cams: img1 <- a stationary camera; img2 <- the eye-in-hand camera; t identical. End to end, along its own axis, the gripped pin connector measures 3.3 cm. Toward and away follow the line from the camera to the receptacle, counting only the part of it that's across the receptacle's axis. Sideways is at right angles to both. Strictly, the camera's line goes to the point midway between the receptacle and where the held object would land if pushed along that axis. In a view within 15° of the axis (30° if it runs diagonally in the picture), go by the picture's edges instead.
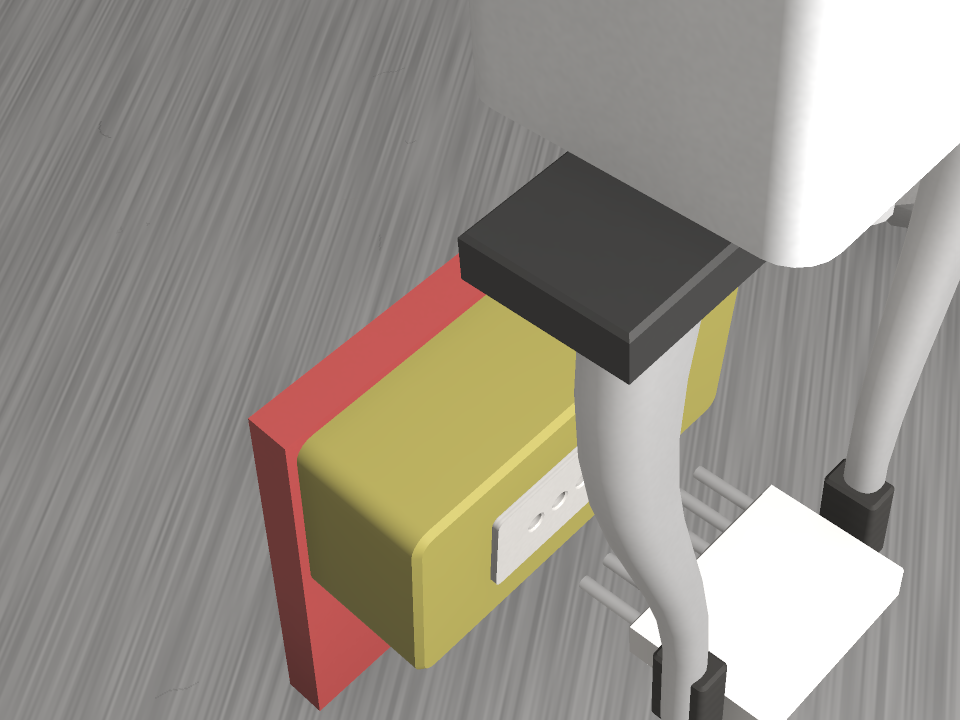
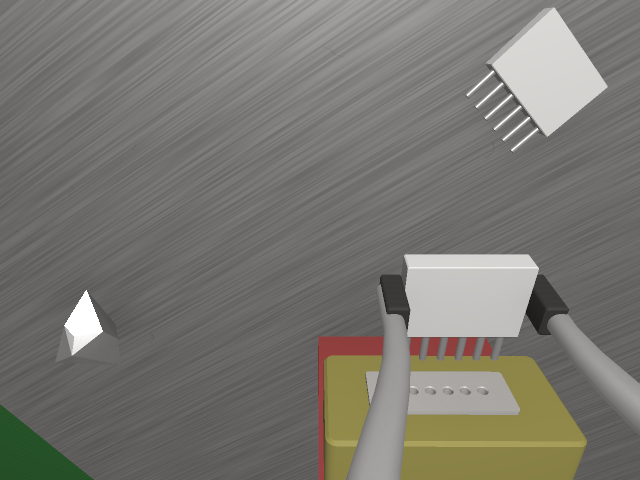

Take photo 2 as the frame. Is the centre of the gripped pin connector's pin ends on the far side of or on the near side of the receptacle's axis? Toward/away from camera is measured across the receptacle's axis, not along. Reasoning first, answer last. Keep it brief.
Photo 2: leading end at (449, 358), receptacle at (439, 390)
Photo 1: leading end at (641, 525), receptacle at (594, 468)
Let g be the gap along the axis, d the offset away from photo 2's camera, and s the offset to the right in photo 2
s ≈ 1.2 mm
In photo 2 it looks 9.3 mm out along the axis: 0.75 g + 0.66 d = 9.3
In photo 1 it looks 2.3 mm across the axis (down is positive): 0.76 d + 0.65 s = 2.3
Solving: g = 10.6 mm, d = 2.0 mm
Final answer: Far side

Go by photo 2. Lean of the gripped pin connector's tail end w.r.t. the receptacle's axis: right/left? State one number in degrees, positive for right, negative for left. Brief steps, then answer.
Leading end at (449, 358)
30 mm back along its center line: (467, 271)
If it were straight, that would be at (464, 264)
The difference has a component of 3.8 px right
At about 4.19 px/mm, that's 3.8 / 4.19 = 0.9 mm
Its tail end leans asin(0.9 / 30) = 2° that way, so its leading end points left
Final answer: 2

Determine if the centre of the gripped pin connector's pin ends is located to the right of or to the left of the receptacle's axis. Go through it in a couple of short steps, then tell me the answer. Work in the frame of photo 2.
Leading end at (449, 358), receptacle at (439, 390)
Gap along the axis ≈ 10.6 mm
Pushed straight in, it lands at (444, 386)
Its miss has a component of 4.4 px right
Scale that way ≈ 3.59 px/mm
Offset = 4.4 / 3.59 = 1.2 mm
Final answer: Right

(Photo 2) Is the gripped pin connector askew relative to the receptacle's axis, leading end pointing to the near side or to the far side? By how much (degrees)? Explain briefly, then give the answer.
If it were straight, the gripped pin connector would be seen about 52° from end-on
It's seen about 47° from end-on
Its tail end leans 52 - 47 = 5° to the near side, so its leading end points to the far side
Final answer: 5 degrees to the far side
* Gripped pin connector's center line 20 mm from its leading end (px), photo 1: (755, 602)
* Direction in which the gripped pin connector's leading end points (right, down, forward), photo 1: [-0.73, -0.48, 0.49]
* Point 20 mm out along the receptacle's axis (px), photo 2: (448, 334)
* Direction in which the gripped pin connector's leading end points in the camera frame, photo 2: [0.00, 0.85, 0.53]
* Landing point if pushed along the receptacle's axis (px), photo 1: (585, 482)

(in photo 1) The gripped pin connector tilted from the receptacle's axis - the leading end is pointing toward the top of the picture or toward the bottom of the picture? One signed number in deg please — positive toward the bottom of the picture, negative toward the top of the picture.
3

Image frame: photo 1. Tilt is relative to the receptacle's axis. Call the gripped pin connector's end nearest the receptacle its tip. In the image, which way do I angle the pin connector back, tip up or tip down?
Tip up
